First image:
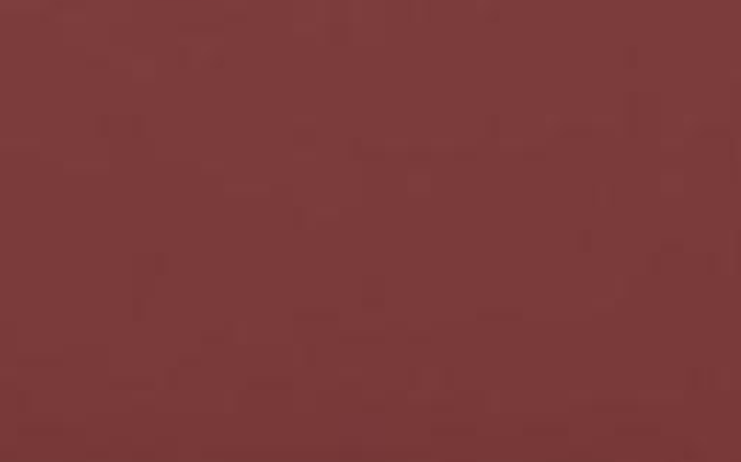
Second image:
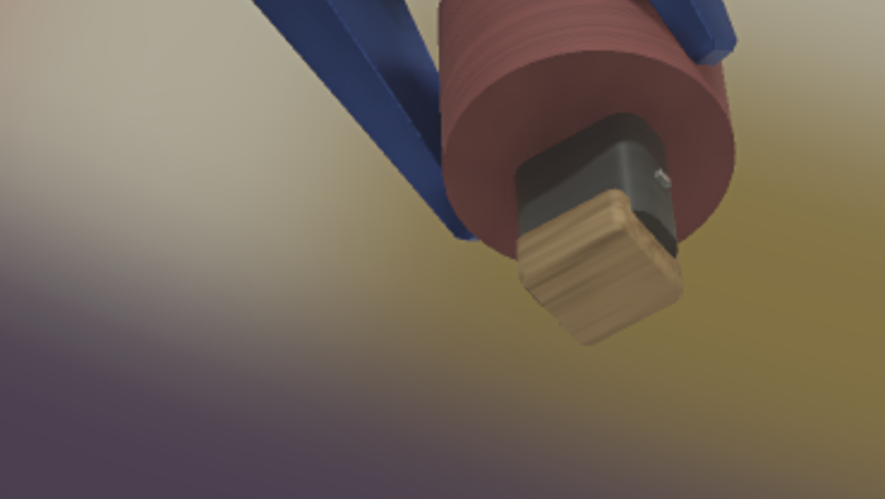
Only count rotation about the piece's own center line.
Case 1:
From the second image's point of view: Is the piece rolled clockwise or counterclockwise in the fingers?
clockwise
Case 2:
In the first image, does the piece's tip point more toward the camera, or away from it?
away
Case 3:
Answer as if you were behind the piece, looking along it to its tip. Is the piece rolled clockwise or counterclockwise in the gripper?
counterclockwise
